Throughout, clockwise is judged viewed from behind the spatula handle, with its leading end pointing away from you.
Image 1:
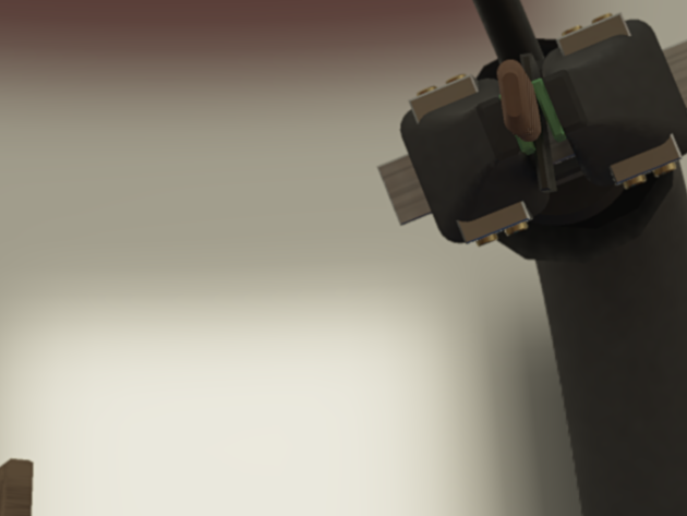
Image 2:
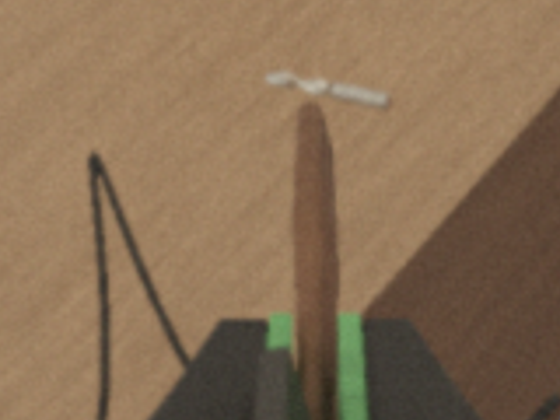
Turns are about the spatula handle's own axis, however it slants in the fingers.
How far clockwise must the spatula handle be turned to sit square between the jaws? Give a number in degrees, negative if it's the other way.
+14

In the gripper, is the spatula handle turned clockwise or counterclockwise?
Counterclockwise

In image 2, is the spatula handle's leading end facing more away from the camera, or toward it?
Away

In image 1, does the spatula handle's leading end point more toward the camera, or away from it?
Toward
